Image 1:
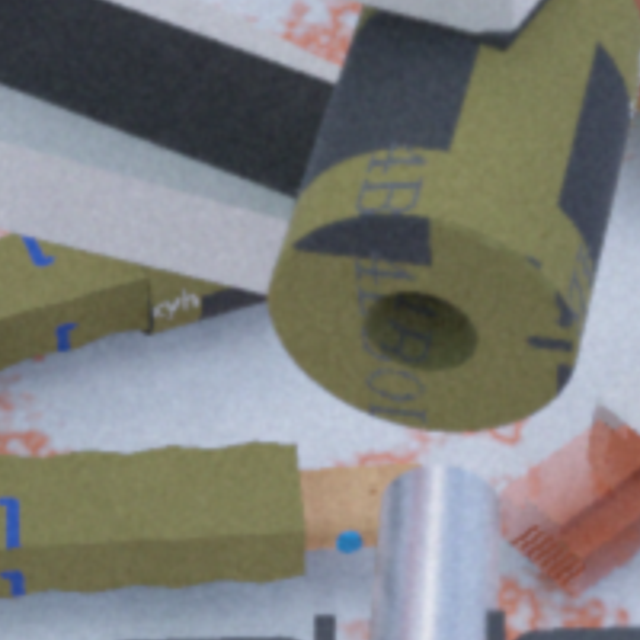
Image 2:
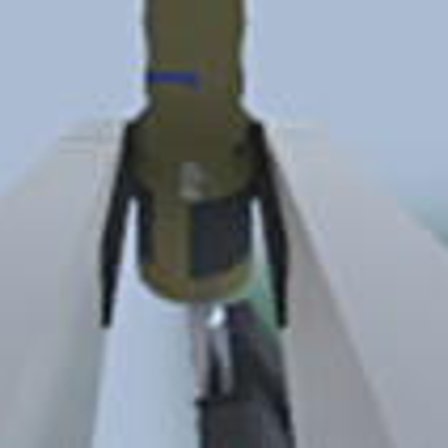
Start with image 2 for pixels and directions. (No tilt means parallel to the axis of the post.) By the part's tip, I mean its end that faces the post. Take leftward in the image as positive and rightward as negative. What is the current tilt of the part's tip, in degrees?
7.0°
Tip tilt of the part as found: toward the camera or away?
As found, the tip is tilted 8.4° toward the camera.
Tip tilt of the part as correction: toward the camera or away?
As correction, the tip should be tilted 8.4° away from the camera.
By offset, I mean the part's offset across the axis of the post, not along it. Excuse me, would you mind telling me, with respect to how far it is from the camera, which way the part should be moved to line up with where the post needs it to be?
Farther from the camera
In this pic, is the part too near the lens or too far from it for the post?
Too near
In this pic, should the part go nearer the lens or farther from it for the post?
Farther
